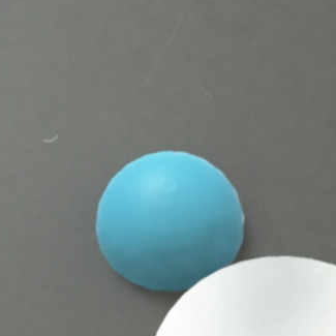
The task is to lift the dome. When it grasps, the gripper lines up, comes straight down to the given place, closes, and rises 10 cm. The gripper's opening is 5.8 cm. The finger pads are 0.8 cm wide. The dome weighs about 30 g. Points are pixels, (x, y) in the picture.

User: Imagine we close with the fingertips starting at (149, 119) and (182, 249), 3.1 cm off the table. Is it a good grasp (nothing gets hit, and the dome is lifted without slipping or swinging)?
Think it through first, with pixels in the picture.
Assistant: Way in: clear.
Between the pads: nothing. They close 0.2 cm short of it.
Answer: No.
